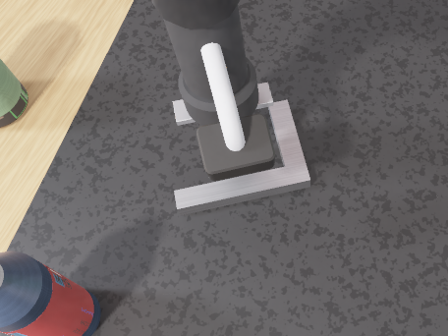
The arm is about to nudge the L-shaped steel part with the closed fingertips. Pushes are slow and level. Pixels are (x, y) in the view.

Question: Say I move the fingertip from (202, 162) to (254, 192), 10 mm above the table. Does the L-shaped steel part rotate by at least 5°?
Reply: Yes

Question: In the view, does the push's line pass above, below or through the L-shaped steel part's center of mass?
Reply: Below it

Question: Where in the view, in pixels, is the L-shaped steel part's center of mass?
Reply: (259, 168)

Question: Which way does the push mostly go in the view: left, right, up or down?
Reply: right
